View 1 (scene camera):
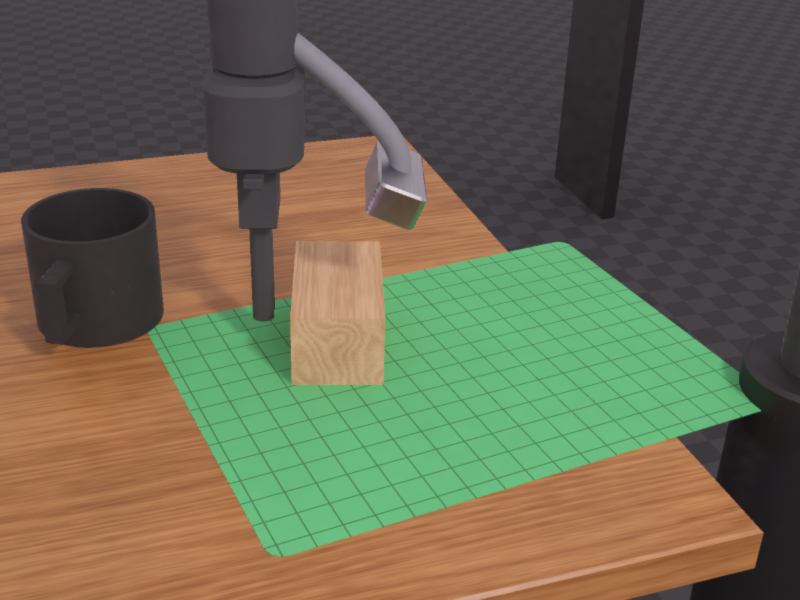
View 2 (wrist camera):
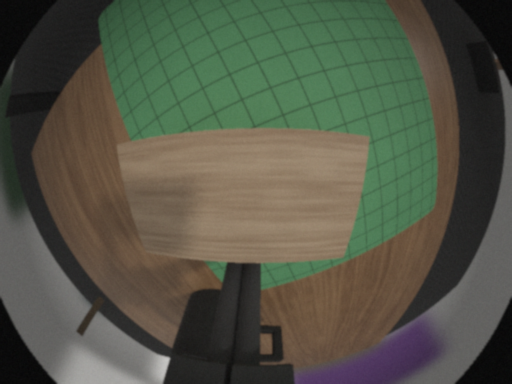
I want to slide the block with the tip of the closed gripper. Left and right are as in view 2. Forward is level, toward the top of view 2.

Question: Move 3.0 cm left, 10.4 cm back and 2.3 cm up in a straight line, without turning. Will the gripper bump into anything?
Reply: Yes.
